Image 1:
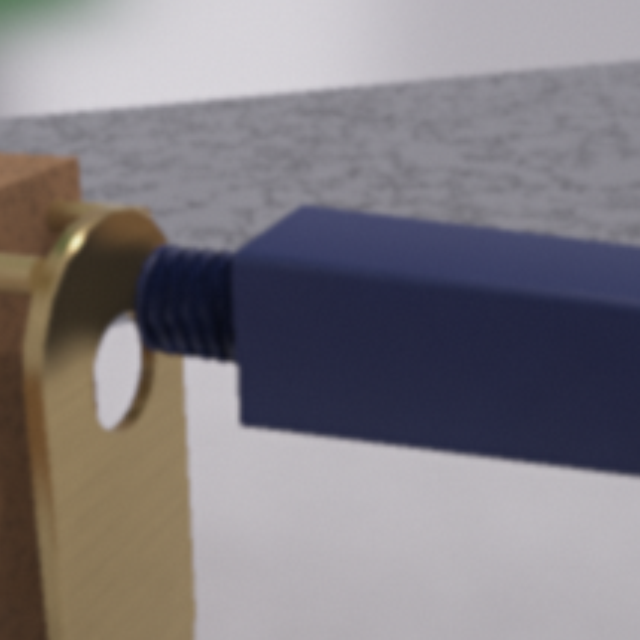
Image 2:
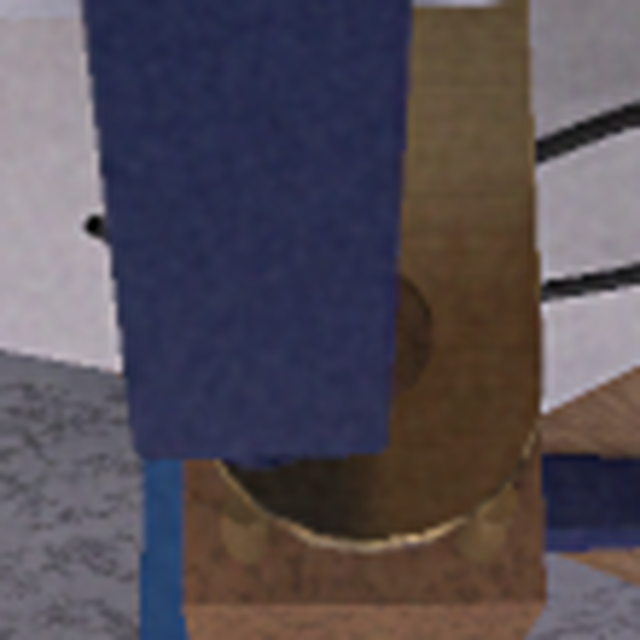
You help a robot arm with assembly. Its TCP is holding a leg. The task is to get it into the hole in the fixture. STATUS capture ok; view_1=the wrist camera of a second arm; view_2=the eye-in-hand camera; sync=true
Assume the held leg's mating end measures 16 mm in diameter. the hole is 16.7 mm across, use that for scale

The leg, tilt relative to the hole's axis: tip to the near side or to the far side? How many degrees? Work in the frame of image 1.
0°
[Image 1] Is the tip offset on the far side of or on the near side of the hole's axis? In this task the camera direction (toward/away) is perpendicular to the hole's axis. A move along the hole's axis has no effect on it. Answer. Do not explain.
Far side
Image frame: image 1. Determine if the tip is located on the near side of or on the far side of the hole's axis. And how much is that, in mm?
Far side, 6 mm
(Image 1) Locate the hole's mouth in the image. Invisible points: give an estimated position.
[125, 373]
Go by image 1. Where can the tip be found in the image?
[159, 298]
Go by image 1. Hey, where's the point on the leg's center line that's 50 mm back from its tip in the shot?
[528, 344]
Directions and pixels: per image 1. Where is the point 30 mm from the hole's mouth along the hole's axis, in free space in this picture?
[336, 407]
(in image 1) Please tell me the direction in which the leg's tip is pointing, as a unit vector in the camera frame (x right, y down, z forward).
[-0.85, -0.12, 0.52]
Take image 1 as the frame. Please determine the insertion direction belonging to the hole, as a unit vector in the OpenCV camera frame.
[-0.85, -0.12, 0.52]
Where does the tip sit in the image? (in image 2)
[259, 400]
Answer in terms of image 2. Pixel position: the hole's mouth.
[354, 333]
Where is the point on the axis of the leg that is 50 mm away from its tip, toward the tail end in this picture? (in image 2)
[252, 172]
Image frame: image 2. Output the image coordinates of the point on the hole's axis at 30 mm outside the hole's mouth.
[368, 201]
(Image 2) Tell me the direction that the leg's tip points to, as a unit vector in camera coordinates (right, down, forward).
[0.01, 0.23, 0.97]
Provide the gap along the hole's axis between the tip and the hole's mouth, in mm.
0 mm
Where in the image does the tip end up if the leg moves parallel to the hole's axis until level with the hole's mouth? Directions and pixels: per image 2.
[259, 401]
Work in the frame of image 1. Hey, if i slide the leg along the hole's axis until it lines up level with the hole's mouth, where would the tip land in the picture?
[158, 298]
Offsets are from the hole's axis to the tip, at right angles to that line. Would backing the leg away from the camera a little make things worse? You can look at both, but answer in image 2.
No
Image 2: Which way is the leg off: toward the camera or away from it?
Toward the camera, 8 mm.
